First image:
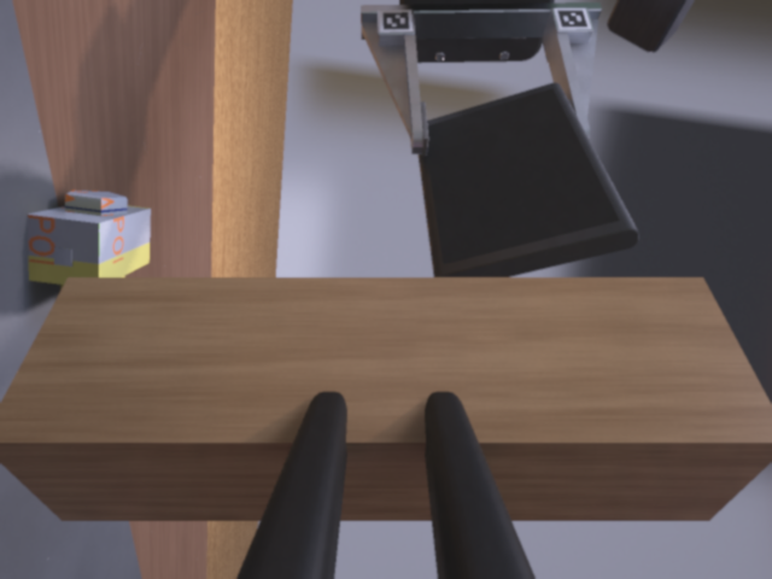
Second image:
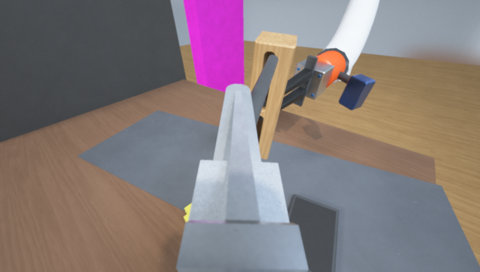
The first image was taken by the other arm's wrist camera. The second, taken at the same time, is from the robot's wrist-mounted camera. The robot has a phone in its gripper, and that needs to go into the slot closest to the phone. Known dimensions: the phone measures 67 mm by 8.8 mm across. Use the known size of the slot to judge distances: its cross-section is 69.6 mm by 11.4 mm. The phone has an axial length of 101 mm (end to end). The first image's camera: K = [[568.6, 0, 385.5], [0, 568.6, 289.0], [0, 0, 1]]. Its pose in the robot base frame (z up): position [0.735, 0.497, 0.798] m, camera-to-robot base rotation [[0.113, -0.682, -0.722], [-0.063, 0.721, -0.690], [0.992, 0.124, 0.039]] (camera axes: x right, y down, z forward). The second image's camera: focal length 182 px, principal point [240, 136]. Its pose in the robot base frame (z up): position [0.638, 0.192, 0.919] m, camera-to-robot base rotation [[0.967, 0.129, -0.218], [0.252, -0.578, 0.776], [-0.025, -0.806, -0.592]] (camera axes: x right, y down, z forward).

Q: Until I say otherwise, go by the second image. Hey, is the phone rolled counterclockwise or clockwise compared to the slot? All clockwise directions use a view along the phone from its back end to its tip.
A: Clockwise
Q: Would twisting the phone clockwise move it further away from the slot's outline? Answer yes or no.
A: Yes
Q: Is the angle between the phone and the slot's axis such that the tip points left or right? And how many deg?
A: 0.7° right
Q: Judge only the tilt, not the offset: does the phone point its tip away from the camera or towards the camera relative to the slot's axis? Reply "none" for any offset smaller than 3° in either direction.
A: none
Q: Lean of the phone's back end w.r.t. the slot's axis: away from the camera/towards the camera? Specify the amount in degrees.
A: 2.0° away
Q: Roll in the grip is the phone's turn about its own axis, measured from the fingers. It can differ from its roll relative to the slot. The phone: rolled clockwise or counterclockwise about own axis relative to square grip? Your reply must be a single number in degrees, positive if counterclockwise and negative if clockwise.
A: -17.6
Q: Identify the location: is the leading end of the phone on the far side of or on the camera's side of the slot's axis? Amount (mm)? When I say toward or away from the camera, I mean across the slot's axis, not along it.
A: 9.4 mm to the camera's side
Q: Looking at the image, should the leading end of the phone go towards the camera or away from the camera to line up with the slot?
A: Away
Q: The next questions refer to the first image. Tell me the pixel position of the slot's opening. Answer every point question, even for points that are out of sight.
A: [519, 329]
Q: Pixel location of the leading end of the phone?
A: [533, 262]
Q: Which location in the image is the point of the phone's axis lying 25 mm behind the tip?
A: [519, 215]
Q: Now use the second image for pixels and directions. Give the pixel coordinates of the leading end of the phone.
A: [258, 88]
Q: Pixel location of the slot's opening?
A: [264, 84]
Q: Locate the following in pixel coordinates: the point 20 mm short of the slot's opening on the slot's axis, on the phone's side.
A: [261, 92]
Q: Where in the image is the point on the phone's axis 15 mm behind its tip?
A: [255, 95]
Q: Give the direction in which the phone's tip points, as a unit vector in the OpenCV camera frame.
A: [0.27, -0.65, 0.71]
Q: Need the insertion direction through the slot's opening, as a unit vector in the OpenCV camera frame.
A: [0.25, -0.63, 0.74]
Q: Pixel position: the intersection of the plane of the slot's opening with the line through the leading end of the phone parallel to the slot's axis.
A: [263, 75]
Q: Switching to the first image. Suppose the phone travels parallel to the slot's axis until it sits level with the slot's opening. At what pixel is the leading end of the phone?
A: [552, 336]
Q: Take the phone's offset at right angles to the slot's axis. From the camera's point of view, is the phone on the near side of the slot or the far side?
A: The far side.
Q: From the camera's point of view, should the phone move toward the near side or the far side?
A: Toward the near side.
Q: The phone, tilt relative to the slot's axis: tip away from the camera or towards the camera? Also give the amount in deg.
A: 0.4° towards
